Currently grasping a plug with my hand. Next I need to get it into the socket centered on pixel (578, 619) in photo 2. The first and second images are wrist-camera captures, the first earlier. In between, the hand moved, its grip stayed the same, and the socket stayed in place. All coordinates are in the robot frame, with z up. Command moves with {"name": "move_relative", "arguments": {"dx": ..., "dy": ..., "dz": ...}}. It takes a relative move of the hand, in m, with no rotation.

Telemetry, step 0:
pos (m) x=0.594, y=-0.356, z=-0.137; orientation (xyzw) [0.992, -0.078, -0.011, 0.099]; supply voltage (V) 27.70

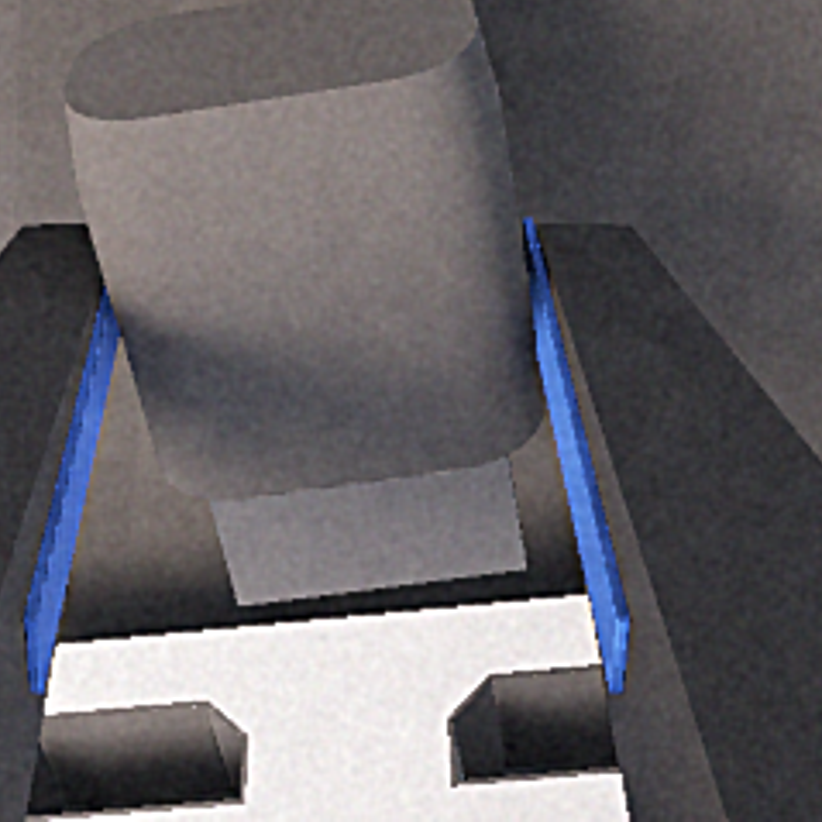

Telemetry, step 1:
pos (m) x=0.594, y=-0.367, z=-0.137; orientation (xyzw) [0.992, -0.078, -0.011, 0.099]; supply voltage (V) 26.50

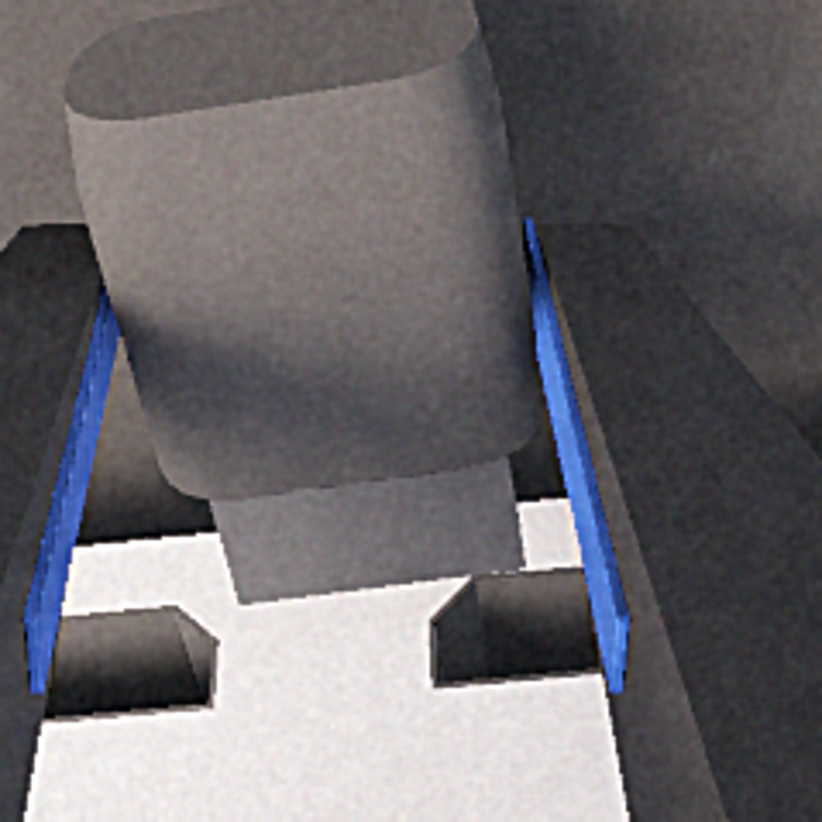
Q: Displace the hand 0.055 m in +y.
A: {"name": "move_relative", "arguments": {"dx": 0.000, "dy": 0.055, "dz": 0.000}}
